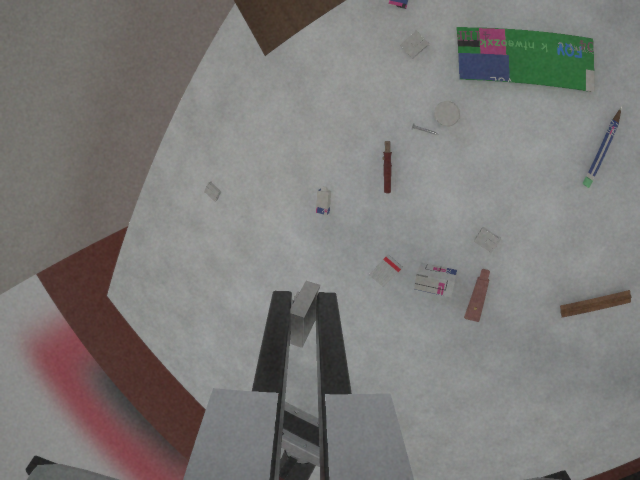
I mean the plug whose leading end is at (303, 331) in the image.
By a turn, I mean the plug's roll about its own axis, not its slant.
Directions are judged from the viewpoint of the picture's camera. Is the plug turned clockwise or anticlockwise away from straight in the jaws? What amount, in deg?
clockwise, 20°

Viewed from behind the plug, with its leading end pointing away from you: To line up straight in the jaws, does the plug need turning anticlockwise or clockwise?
anticlockwise

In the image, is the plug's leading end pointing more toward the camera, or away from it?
away

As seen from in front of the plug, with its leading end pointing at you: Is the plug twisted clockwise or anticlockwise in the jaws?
anticlockwise

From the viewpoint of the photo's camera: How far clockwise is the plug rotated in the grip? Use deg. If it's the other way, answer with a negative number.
20
